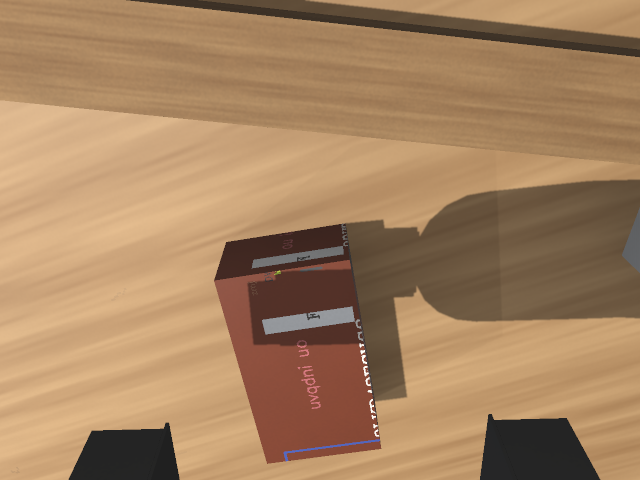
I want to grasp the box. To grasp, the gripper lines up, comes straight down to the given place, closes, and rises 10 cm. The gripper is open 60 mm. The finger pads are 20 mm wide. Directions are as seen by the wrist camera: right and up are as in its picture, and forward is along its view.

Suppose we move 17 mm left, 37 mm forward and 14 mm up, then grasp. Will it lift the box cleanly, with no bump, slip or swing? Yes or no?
No

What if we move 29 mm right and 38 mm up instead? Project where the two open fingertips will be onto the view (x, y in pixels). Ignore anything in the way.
[322, 267] and [629, 258]

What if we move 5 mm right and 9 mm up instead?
[199, 414] and [506, 405]
